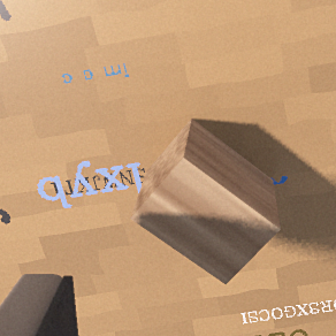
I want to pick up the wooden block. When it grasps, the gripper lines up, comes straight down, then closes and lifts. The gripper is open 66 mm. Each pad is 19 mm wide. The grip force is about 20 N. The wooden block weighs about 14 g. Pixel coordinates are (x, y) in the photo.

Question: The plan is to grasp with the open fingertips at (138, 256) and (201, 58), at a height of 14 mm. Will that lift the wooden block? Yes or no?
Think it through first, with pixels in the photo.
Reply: Way in: clear.
The fingers overlap it by 15 mm from their tips.
Width at the pads: 26 mm
Once gripped, the pads press on it about 10° from head-on.
Weight: about 14 g
Center of mass: (208, 197), 12 mm horizontally from the middle of where it's gripped
The pads can hold that.
Answer: Yes
